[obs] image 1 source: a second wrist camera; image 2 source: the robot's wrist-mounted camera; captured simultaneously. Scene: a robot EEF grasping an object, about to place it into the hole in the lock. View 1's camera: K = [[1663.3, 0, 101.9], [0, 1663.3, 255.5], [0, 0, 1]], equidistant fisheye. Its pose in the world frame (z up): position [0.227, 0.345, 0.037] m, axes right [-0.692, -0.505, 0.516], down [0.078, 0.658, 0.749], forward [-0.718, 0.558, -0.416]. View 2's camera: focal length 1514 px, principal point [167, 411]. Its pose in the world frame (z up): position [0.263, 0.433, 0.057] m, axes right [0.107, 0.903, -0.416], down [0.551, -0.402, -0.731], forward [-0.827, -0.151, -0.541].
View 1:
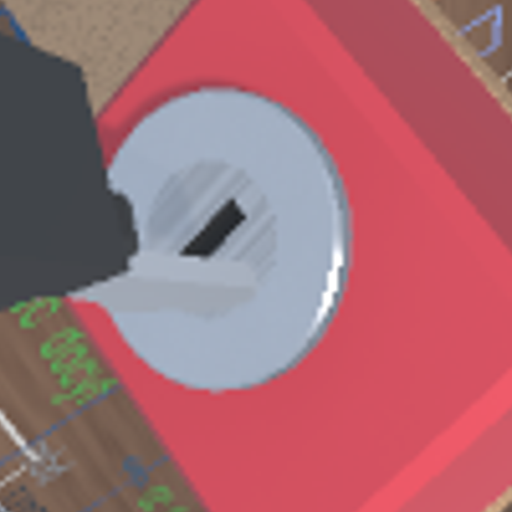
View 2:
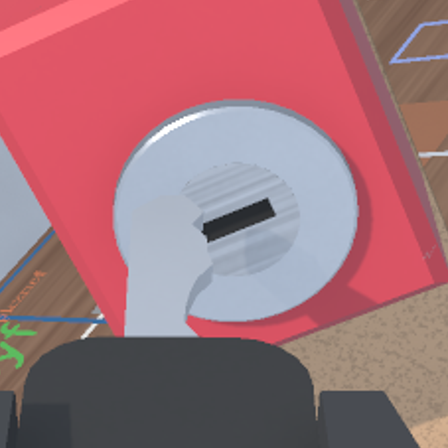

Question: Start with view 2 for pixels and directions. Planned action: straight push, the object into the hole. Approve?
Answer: Not yet. Swing the object's rear end 4 degrees toward the viewer, pivoting on its tip. Twist it 25 degrees anticlockwise, as seen from its rear end. Shift the object 6.7 mm to the right and 7.2 mm away from the viewer. Then push it straight in.
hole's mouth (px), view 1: [208, 239]
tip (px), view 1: [235, 292]
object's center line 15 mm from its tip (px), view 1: [123, 282]
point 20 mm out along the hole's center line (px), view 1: [66, 238]
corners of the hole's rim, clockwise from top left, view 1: [231, 196], [246, 217], [186, 282], [172, 261]
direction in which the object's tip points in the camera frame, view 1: [0.63, 0.07, 0.77]
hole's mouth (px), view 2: [235, 221]
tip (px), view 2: [173, 204]
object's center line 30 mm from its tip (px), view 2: [169, 386]
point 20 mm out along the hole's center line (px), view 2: [242, 318]
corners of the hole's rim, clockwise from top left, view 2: [194, 226], [267, 197], [276, 215], [204, 244]
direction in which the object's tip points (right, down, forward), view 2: [0.02, -0.65, 0.76]
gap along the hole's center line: 8.6 mm
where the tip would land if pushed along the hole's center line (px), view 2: [172, 166]
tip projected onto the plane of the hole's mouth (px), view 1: [290, 290]
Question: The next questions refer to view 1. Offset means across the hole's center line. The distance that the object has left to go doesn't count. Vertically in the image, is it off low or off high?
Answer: Low
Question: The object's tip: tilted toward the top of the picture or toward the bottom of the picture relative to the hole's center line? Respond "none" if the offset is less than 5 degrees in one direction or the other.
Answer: none
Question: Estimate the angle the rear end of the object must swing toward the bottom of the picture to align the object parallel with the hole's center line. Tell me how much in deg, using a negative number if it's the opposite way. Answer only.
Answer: 4
